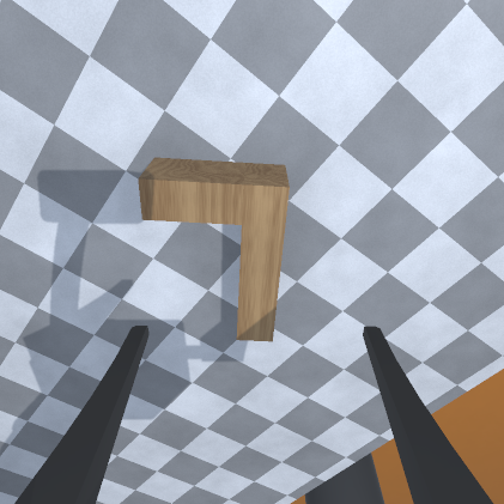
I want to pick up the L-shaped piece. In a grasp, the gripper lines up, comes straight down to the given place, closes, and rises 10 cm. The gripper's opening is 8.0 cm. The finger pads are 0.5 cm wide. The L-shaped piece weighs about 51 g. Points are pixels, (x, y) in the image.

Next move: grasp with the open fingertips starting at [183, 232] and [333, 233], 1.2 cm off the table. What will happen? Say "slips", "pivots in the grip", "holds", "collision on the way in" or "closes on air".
holds
